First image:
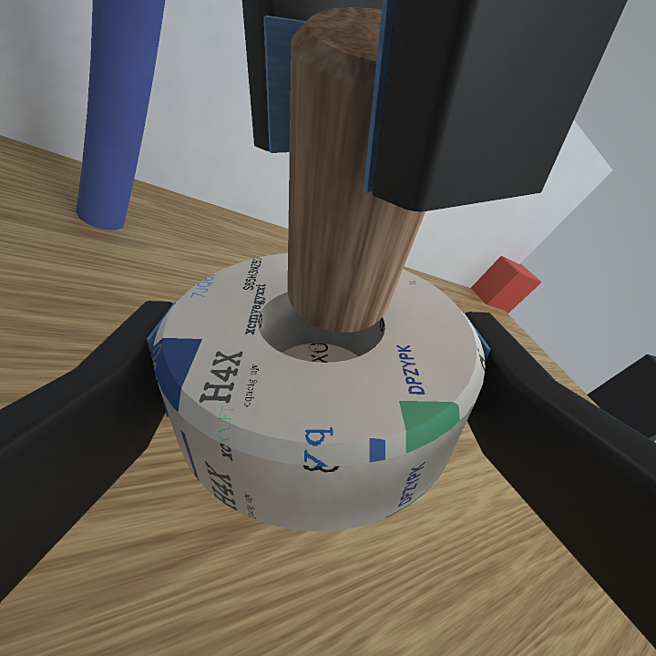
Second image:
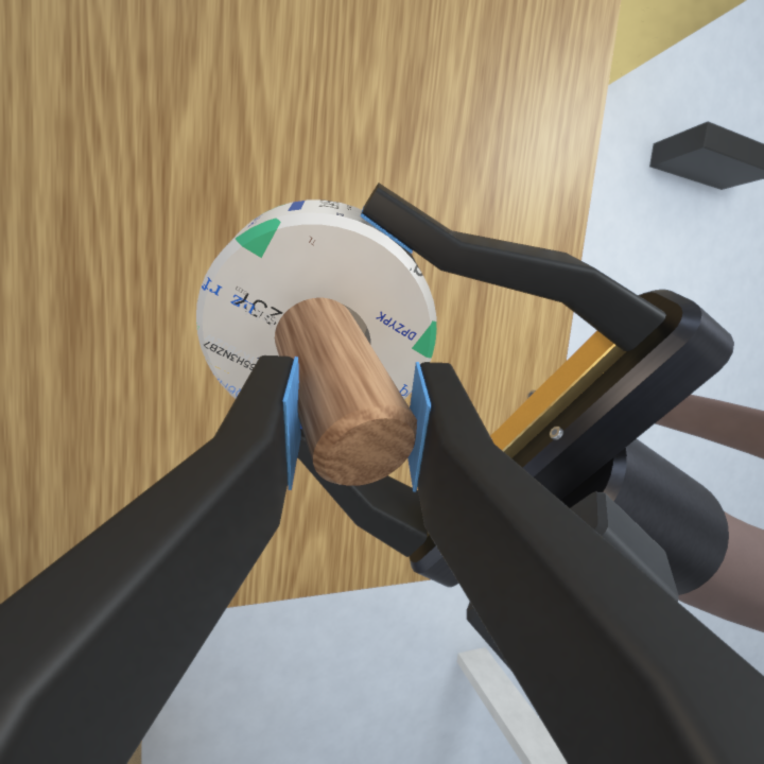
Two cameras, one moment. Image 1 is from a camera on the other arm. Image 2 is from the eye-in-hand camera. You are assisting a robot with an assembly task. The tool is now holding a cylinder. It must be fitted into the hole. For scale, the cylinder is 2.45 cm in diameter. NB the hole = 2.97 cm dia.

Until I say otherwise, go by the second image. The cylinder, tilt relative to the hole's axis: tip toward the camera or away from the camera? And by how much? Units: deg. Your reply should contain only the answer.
5 degrees toward
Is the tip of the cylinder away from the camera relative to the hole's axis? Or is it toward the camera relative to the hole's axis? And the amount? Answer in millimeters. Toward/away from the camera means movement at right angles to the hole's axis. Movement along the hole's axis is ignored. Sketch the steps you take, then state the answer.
The second image: tip at (314, 331), hole at (324, 344)
The first image: tip at (337, 295), hole at (321, 319)
Let g be the gap along the axis, d the offset away from the second image's camera, and s the offset to the right in the second image
s ≈ -3.4 mm
In the second image it looks -3.7 mm out along the axis: 0.45 g + 0.89 d + 0.03 s = -3.7
In the first image it looks 6.0 mm out along the axis: 0.81 g - 0.26 d - 0.52 s = 6.0
Solving: g = 3.4 mm, d = -5.8 mm
So: 5.8 mm toward
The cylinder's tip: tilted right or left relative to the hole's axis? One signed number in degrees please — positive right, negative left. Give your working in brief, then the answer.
Tip at (314, 331)
50 mm back along its center line: (370, 451)
If it were straight, that would be at (300, 438)
The difference has a component of 71.6 px right
At about 4.81 px/mm, that's 71.6 / 4.81 = 14.9 mm
Its tail end leans asin(14.9 / 50) = 17° that way, so its tip points left
So: -17
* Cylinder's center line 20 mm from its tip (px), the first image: (350, 229)
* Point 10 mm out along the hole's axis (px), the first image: (323, 282)
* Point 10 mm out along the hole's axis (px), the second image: (323, 359)
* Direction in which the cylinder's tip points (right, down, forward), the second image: [-0.36, -0.61, 0.71]
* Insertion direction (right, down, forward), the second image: [-0.08, -0.53, 0.84]
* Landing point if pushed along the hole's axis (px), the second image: (315, 326)
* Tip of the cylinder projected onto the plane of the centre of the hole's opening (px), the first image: (337, 307)
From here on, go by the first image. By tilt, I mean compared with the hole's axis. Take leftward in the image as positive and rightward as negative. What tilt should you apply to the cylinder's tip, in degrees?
-4°
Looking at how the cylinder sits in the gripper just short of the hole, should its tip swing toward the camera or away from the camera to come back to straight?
Its tip should swing 18° toward the camera.
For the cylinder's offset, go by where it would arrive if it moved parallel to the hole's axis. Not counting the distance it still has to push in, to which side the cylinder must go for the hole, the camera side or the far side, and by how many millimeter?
To the camera side, 5.8 mm.
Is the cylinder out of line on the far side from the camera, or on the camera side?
On the far side from the camera, 5.8 mm.
